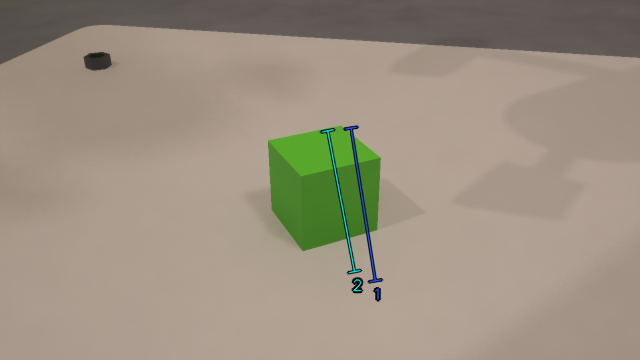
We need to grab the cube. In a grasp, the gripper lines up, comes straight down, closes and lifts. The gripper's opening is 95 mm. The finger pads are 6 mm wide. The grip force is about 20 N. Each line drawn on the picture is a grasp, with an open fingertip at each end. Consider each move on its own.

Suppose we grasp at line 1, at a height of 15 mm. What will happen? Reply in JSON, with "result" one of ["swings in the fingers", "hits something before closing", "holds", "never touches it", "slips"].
{"result": "holds"}

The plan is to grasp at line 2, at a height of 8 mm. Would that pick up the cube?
Yes.
